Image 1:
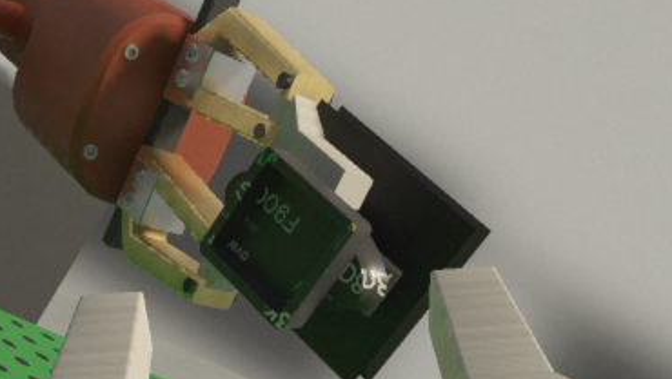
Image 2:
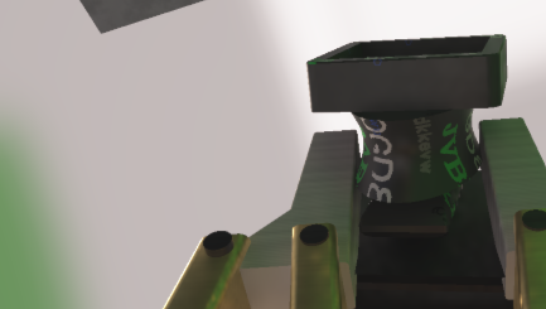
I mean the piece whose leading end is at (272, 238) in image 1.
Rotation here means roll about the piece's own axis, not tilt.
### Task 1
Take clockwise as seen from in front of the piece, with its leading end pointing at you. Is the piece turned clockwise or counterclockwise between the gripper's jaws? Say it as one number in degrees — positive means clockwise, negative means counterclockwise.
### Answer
10.0

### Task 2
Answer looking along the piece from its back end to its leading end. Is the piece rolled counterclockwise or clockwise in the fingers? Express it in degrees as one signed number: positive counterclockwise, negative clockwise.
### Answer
10.0

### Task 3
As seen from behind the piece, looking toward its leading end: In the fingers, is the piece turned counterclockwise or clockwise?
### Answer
Counterclockwise

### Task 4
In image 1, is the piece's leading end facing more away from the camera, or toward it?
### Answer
Toward

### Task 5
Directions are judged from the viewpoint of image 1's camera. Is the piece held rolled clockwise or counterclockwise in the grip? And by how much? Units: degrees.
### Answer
Clockwise, 10.0°
